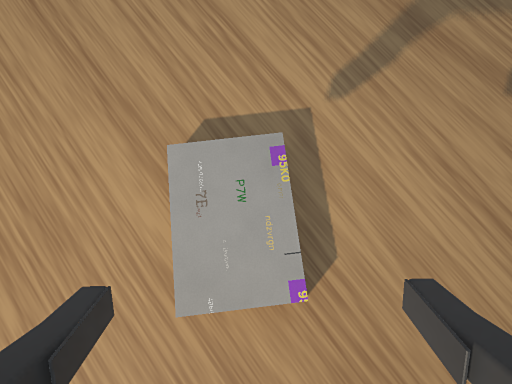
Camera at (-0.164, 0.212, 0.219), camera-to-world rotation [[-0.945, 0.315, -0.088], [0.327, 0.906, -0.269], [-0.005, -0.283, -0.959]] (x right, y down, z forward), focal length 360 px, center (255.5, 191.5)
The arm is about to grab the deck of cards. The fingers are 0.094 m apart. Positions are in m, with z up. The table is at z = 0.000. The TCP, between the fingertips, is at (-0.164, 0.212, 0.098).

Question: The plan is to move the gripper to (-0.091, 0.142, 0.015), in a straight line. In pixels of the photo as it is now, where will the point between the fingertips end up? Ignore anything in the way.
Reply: (100, 221)

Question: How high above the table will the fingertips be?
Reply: 0.015 m

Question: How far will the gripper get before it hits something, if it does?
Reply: About 0.120 m
